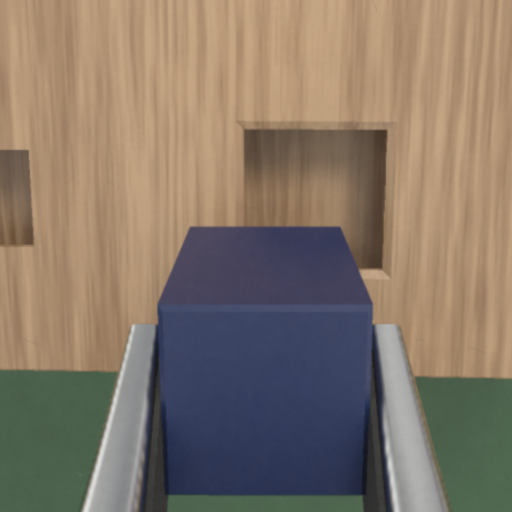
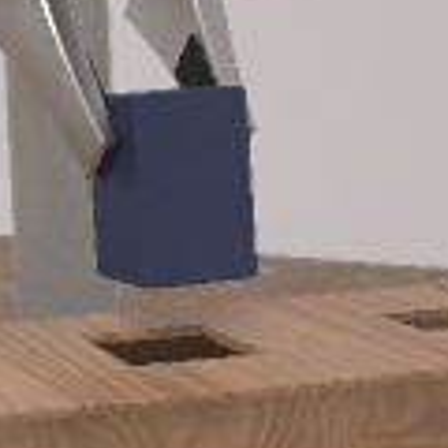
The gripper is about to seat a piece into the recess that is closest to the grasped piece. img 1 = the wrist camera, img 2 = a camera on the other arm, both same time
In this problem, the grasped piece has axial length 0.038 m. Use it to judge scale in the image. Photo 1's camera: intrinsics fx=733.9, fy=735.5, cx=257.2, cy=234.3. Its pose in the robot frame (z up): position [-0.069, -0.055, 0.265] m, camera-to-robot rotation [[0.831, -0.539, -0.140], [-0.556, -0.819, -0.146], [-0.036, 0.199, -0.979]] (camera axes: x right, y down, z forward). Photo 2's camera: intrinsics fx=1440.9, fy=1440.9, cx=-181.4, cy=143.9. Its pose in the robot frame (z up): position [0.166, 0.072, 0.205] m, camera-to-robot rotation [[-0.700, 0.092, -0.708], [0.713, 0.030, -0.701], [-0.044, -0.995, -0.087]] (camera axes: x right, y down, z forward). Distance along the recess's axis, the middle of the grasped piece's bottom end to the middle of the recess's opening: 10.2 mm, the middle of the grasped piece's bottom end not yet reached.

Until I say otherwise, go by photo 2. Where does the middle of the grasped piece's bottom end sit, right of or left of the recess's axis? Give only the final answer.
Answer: right
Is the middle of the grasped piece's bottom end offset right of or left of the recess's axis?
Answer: right
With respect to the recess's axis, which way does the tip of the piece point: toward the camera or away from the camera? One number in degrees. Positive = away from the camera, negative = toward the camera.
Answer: -2
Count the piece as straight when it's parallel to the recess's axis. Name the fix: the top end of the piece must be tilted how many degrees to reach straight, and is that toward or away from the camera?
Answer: 2 degrees toward the camera
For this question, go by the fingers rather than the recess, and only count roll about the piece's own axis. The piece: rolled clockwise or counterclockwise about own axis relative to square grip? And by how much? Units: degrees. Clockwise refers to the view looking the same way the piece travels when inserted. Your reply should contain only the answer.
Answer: 0°
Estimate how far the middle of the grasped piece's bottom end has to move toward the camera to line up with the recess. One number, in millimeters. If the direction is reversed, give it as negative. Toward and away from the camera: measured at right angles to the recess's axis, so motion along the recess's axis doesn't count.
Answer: 16.3
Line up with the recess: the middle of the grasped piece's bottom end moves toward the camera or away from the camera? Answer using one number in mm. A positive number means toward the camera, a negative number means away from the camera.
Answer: 16.3
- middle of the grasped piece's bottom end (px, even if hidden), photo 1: (265, 296)
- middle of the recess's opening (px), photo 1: (314, 201)
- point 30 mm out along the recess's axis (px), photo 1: (323, 236)
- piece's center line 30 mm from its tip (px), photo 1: (265, 375)
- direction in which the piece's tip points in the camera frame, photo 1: [0.01, -0.25, 0.97]
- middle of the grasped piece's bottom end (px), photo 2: (175, 276)
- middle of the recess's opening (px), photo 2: (169, 344)
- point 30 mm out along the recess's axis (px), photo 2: (166, 190)
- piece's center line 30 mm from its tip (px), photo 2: (165, 130)
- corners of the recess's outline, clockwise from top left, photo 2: (85, 336), (199, 326), (259, 352), (136, 364)
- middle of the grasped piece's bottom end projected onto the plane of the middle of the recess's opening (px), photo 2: (176, 326)
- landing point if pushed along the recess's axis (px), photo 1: (266, 280)
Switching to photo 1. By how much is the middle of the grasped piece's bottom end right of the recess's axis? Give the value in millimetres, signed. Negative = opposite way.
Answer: -8.2
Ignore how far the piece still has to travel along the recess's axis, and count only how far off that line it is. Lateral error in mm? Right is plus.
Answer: -8.2 mm
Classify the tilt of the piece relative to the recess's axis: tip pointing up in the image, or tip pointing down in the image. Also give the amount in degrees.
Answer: up, 3°
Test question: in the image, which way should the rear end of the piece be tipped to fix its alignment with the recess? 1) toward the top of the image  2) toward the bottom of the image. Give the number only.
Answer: 1
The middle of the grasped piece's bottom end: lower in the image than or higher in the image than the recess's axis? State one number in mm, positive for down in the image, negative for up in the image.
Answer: 14.1
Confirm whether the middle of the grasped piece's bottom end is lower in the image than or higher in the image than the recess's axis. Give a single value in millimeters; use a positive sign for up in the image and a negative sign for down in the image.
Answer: -14.1
